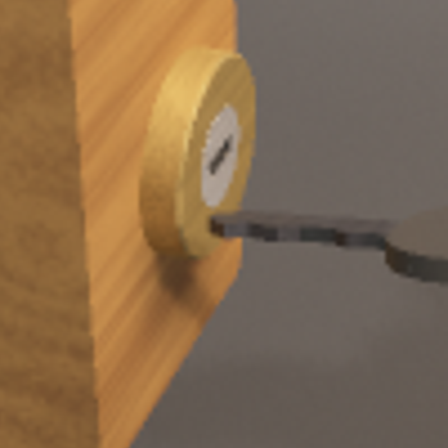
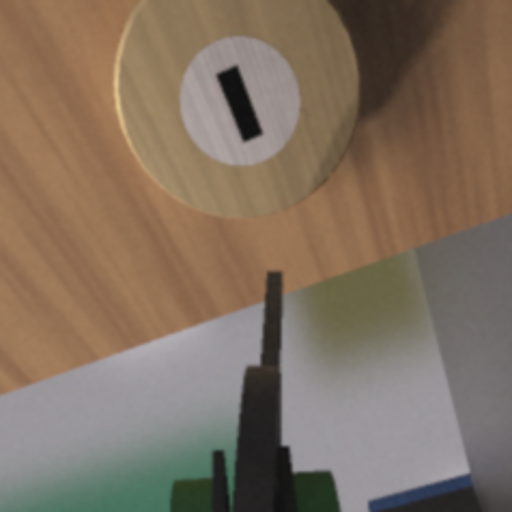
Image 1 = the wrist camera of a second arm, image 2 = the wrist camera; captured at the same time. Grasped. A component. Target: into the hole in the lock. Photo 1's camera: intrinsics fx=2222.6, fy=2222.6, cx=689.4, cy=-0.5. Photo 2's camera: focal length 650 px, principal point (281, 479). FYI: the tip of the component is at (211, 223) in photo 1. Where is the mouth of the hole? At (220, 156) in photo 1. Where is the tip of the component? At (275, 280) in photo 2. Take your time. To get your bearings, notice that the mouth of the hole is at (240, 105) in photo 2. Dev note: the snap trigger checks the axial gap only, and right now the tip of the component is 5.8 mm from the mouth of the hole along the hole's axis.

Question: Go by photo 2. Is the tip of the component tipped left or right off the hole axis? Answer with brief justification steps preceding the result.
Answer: Tip at (275, 280)
30 mm back along its center line: (264, 473)
If it were straight, that would be at (299, 465)
The difference has a component of 35.3 px left
At about 10.62 px/mm, that's 35.3 / 10.62 = 3.3 mm
Its back end leans asin(3.3 / 30) = 6° that way, so its tip points right
Answer: Right
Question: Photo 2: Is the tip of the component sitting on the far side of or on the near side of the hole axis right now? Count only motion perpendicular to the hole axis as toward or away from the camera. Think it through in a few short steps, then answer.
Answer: Photo 2: tip at (275, 280), hole at (240, 105)
Photo 1: tip at (211, 223), hole at (220, 156)
Let g be the gap along the axis, d the offset away from photo 2's camera, and s the offset to the right in photo 2
s ≈ 1.7 mm
In photo 2 it looks 18.8 mm out along the axis: 0.36 g + 0.93 d - 0.03 s = 18.8
In photo 1 it looks 0.4 mm out along the axis: 0.95 g - 0.29 d + 0.11 s = 0.4
Solving: g = 5.7 mm, d = 18.1 mm
Answer: Far side
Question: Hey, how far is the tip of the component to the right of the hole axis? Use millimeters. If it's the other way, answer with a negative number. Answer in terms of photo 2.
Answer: 1.7
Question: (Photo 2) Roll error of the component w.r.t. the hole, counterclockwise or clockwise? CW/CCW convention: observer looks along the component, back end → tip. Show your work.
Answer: Across its tip, its midline runs from (268, 280) to (283, 280)
Matched to the hole, that would run from (268, 282) to (282, 278)
So it's rolled about 20° clockwise
Answer: Clockwise
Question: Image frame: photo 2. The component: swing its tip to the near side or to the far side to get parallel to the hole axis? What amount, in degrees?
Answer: Far side, 2°
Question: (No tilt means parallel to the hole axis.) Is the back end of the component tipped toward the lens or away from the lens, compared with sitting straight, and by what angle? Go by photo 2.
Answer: Away from the lens, 2°
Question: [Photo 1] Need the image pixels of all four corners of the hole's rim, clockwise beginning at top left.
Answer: (230, 132), (231, 149), (209, 181), (208, 164)
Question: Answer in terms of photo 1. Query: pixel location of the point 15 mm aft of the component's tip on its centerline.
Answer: (334, 232)
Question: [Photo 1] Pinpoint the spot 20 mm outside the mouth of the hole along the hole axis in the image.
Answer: (374, 182)
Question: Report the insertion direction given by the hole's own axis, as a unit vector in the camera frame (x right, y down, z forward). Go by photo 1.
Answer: [-0.98, -0.15, 0.12]
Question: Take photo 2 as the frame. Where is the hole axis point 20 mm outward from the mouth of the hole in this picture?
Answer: (249, 198)
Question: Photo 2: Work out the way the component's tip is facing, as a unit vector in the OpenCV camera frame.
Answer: [0.03, -0.80, 0.60]
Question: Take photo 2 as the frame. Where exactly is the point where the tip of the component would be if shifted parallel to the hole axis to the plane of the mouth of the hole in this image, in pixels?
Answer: (272, 253)
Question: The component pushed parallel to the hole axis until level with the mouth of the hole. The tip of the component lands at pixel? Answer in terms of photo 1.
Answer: (163, 214)
